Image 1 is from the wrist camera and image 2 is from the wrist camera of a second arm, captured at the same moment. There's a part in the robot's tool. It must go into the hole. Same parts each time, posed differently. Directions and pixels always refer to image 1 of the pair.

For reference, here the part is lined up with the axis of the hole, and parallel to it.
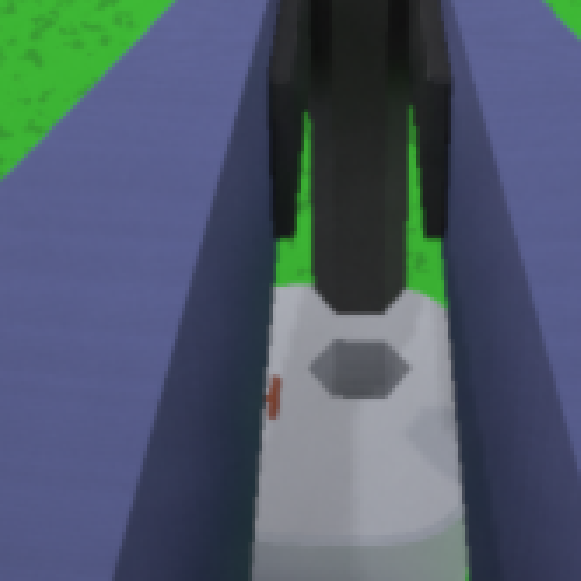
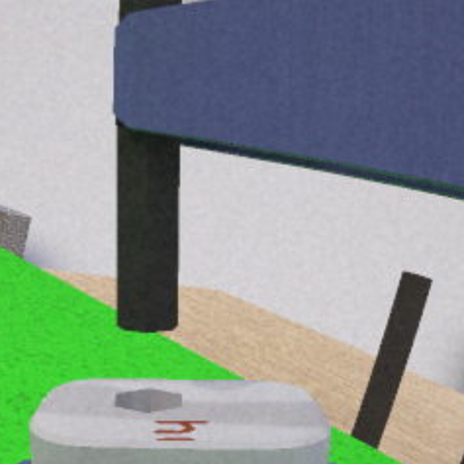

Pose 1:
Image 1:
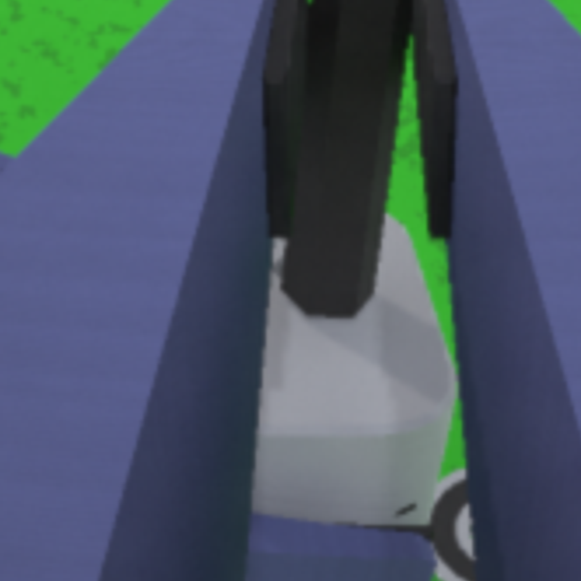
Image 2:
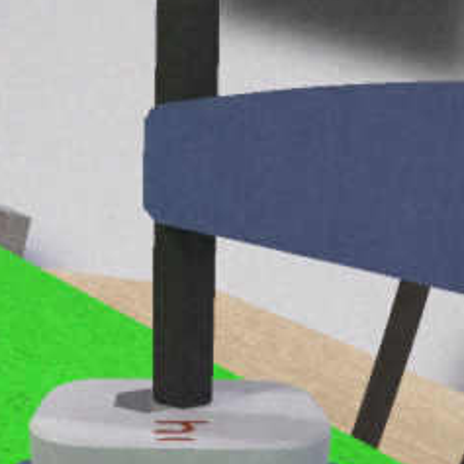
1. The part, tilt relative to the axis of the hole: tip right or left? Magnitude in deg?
0°
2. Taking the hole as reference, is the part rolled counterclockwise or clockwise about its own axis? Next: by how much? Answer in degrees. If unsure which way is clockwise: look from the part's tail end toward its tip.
3° clockwise
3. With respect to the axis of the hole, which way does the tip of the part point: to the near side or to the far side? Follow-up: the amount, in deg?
0°

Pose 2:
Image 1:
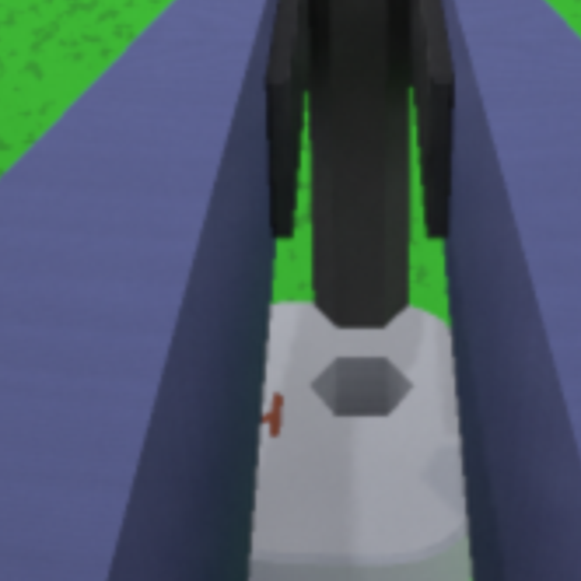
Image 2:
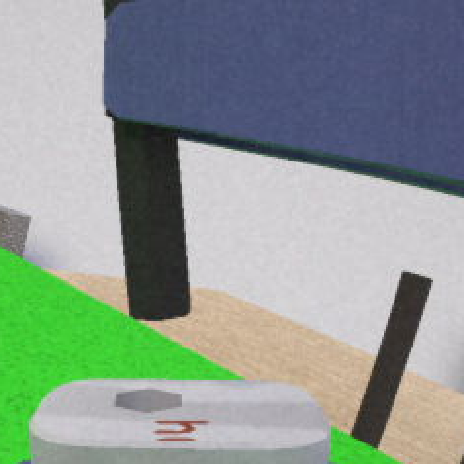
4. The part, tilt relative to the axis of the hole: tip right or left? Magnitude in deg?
0°
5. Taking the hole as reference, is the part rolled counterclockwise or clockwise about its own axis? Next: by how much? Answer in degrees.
1° clockwise
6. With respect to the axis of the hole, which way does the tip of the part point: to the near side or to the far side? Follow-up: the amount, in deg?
5° to the near side

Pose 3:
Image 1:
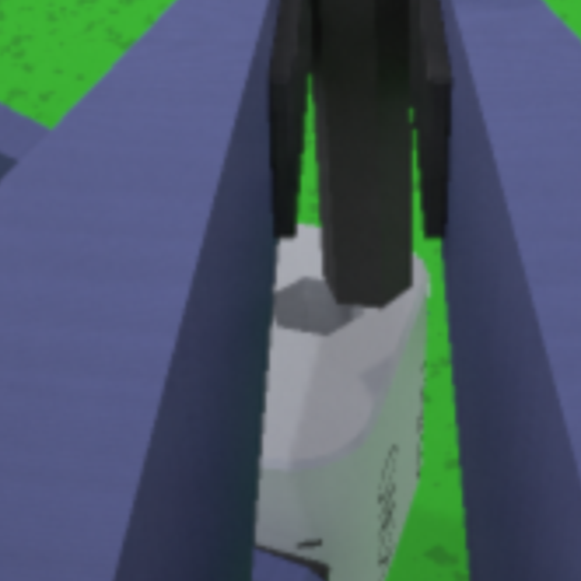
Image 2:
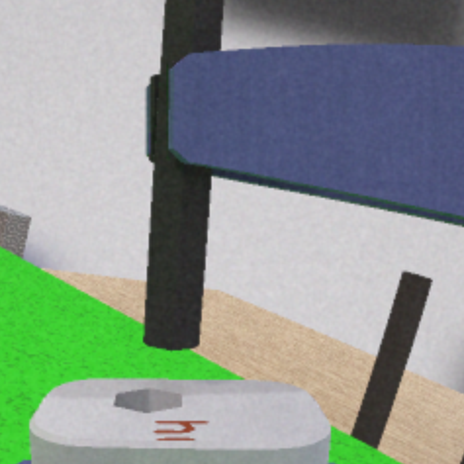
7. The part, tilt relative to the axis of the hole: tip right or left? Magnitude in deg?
2° right
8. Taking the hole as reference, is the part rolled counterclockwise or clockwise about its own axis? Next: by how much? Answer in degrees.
3° counterclockwise
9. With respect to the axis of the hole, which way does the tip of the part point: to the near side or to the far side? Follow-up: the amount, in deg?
3° to the far side
